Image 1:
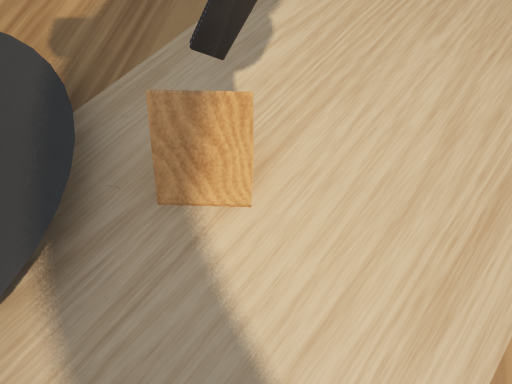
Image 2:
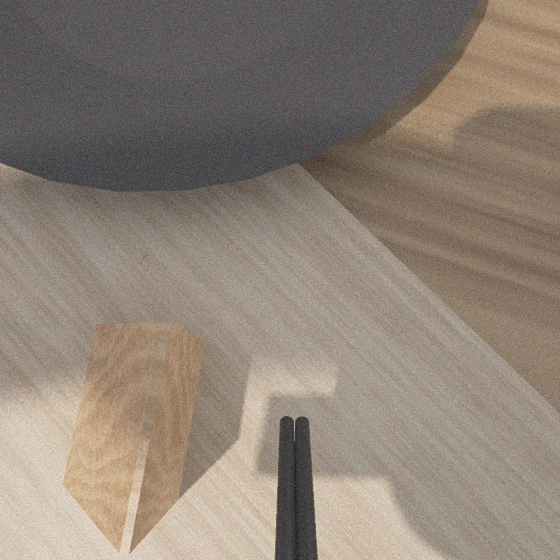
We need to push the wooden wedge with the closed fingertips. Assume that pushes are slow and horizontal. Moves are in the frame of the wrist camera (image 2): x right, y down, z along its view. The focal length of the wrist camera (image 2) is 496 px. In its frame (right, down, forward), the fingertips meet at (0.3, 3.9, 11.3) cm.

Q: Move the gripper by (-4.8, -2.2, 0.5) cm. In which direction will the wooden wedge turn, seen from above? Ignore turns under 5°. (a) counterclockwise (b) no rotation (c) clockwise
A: a

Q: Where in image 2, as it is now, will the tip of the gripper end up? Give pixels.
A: (93, 350)

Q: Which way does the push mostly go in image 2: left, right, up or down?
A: left

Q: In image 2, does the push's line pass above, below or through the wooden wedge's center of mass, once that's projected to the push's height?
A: Above it

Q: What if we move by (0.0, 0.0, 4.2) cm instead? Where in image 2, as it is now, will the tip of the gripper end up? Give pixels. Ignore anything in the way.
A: (290, 404)

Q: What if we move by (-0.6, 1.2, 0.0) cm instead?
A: (269, 503)

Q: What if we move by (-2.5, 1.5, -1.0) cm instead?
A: (174, 537)
